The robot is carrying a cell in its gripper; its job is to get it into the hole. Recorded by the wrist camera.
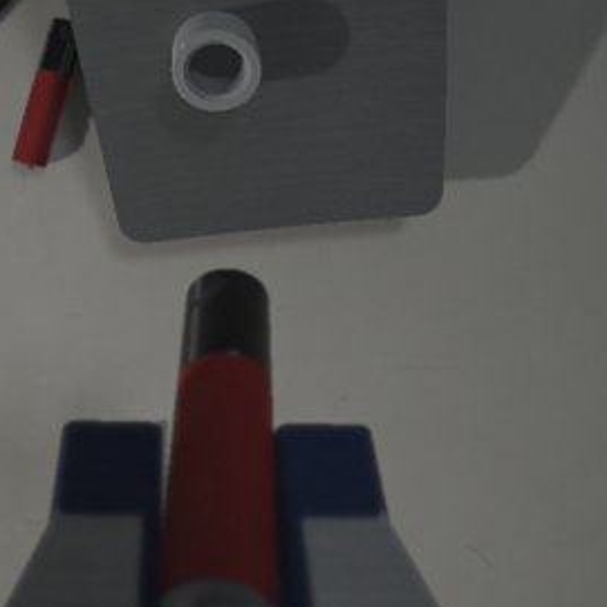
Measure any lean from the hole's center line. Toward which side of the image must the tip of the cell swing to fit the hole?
Left
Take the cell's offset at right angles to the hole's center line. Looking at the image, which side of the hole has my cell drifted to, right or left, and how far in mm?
Left, 2 mm
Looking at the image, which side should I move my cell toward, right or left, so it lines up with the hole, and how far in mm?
Right, 2 mm
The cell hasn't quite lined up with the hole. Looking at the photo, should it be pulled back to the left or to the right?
It should be pulled back to the right.
